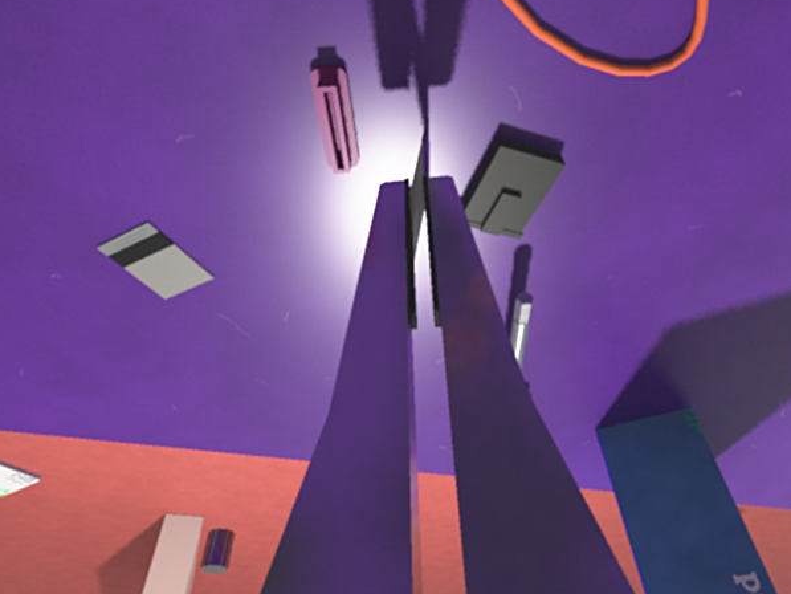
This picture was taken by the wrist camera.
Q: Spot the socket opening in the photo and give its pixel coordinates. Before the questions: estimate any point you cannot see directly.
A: (334, 132)
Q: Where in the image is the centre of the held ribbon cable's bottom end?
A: (428, 153)
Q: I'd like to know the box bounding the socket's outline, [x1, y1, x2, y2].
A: [324, 92, 343, 168]
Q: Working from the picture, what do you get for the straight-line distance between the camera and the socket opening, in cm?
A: 12.9 cm
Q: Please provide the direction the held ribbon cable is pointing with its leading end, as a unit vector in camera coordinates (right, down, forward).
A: [0.14, -0.66, 0.74]
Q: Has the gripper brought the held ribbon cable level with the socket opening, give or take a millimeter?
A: yes
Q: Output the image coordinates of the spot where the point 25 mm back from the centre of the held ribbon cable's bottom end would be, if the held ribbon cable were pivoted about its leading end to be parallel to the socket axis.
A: (435, 220)
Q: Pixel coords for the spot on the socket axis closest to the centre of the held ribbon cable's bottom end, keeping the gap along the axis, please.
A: (334, 134)
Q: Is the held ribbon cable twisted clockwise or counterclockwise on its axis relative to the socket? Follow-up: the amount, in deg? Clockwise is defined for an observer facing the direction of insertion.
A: clockwise, 2 degrees
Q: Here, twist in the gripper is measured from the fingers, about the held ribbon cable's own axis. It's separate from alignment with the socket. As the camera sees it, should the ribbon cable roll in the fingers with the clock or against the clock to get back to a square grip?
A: against the clock
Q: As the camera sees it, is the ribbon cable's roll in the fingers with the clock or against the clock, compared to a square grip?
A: with the clock
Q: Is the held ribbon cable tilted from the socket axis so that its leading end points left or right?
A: right
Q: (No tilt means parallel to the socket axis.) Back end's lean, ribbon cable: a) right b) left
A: b
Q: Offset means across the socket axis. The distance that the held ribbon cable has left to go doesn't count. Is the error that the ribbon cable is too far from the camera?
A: Yes
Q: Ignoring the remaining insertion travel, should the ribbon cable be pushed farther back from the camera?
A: No.
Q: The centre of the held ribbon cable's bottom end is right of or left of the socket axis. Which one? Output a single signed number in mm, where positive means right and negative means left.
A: +22.9
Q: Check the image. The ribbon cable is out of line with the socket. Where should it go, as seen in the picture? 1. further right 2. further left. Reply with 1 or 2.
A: 2
